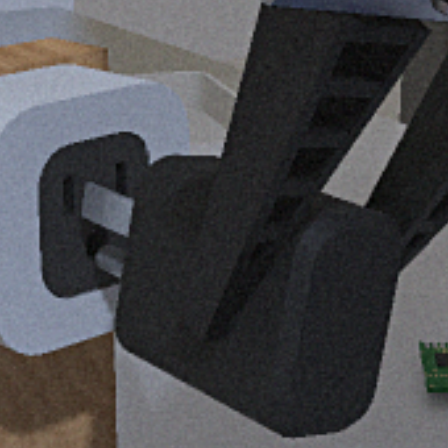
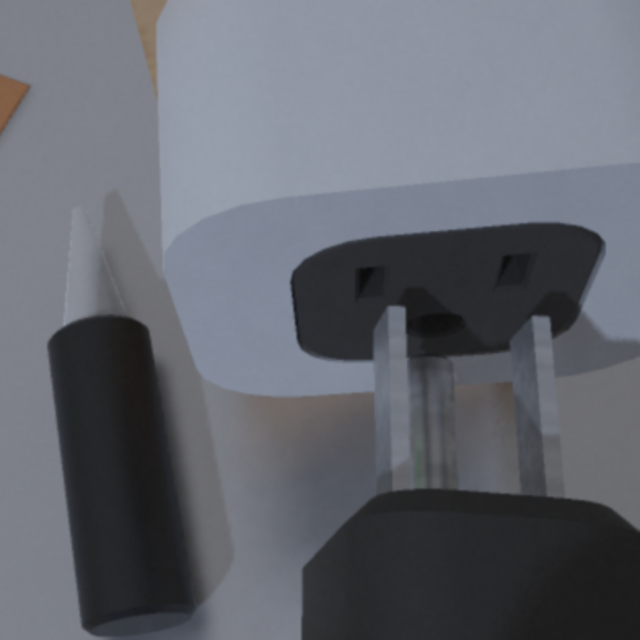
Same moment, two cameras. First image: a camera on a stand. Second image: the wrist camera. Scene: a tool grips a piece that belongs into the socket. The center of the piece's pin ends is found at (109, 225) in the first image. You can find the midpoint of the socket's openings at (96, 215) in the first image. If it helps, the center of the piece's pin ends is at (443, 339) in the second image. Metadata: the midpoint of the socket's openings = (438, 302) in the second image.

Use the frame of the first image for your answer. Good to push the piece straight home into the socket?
No. Swing the piece's rear end 4° up in the image and 4° away from the camera, pivoting on its tip. Turn it 11° counterclockwise, as seen from its rear end. Shift the piece 1 mm up in the image and 1 mm towards the camera. Then guide it straight in.
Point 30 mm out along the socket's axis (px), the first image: (209, 251)
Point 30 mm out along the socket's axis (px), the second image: (488, 628)
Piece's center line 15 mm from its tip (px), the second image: (450, 496)
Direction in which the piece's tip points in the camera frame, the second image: [0.08, -0.91, 0.41]
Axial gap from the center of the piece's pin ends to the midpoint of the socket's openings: 3 mm
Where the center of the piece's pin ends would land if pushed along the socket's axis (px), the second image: (438, 307)
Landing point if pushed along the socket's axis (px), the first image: (97, 221)
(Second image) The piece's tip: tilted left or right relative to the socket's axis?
Right
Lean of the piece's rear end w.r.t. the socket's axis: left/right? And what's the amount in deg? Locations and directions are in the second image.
5° left
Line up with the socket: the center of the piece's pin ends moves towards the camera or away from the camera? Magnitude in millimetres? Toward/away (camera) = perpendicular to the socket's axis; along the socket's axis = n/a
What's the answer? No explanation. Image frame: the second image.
1 mm towards
